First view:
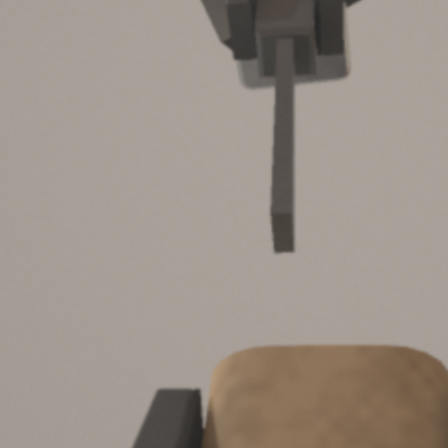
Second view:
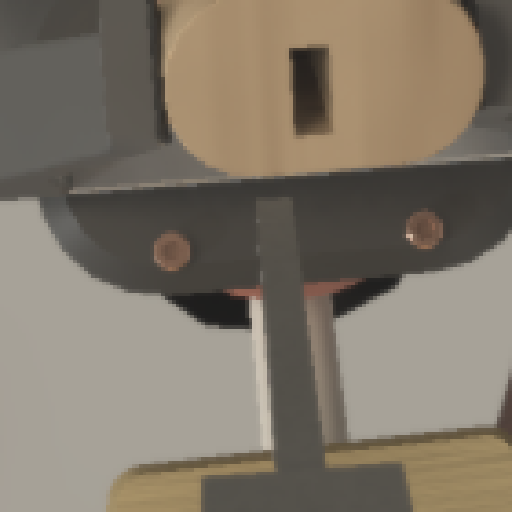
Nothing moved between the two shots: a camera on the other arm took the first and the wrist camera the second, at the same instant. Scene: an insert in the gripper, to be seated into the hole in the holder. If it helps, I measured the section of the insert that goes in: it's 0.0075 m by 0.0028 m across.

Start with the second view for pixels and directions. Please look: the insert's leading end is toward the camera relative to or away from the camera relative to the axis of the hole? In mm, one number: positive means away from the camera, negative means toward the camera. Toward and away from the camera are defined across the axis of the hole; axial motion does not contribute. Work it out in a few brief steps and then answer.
The second view: leading end at [276, 244], hole at [311, 91]
The first view: leading end at [282, 233], hole at [319, 380]
Let g be the gap along the axis, d the offset away from the second view's camera, and s the offset to the right in the second view
s ≈ -5.9 mm
In the second view it looks 10.6 mm out along the axis: 0.34 g + 0.94 d + 0.05 s = 10.6
In the first view it looks 18.2 mm out along the axis: 0.86 g + 0.5 d - 0.07 s = 18.2
Solving: g = 17.7 mm, d = 5.2 mm
So: 5.2

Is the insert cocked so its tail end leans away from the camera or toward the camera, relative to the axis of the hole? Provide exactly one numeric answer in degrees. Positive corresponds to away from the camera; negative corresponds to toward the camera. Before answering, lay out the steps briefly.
If it were straight, the insert would be seen about 25° from end-on
It's seen about 22° from end-on
Its tail end leans 25 - 22 = 3° toward the camera, so its leading end points away from the camera
So: -3

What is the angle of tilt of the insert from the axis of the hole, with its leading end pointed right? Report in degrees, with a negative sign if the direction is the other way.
2
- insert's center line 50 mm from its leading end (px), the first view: [286, 36]
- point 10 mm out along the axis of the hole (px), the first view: [320, 309]
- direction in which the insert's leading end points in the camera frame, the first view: [0.02, 0.60, -0.80]
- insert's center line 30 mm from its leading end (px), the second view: [294, 429]
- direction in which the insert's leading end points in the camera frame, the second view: [-0.04, -0.17, 0.98]
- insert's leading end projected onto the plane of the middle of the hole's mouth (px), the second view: [259, 161]
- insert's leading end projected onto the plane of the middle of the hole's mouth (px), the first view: [274, 352]
